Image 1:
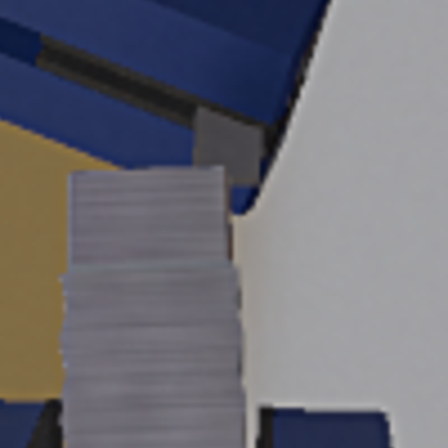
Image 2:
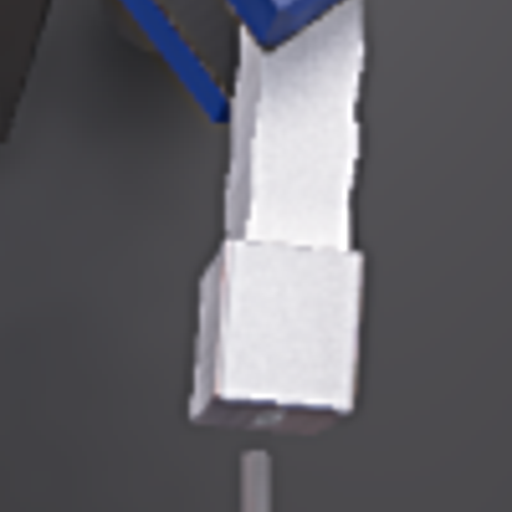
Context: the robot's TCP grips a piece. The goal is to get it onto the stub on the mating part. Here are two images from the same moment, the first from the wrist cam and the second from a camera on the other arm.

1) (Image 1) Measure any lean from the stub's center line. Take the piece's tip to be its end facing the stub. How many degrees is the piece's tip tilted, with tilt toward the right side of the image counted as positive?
-5°
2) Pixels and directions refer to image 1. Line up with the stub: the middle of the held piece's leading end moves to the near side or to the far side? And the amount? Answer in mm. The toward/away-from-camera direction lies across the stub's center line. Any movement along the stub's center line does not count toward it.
Near side, 0.7 mm
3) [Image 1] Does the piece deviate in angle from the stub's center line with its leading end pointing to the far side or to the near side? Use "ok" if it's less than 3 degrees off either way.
Near side
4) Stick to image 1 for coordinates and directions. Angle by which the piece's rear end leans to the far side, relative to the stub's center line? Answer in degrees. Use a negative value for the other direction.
7
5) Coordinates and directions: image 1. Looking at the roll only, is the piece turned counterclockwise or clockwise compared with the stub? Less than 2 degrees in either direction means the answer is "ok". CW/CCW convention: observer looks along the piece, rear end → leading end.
ok
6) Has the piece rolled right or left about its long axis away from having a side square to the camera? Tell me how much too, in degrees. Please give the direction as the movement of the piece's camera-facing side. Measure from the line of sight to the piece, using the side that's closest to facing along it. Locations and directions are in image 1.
Left, 2 degrees
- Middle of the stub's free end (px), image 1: (226, 180)
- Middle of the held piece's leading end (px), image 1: (150, 197)
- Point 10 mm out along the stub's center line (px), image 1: (222, 252)
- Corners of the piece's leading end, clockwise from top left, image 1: (67, 169), (229, 163), (229, 223), (75, 228)
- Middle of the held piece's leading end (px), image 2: (268, 418)
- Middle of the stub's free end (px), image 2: (254, 452)
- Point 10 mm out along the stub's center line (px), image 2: (249, 327)
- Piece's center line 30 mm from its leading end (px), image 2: (297, 40)
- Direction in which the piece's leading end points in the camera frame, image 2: [-0.07, 0.99, -0.16]
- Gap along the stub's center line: 2.4 mm
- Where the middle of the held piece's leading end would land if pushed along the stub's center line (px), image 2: (270, 449)
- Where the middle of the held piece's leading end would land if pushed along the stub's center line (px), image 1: (152, 180)
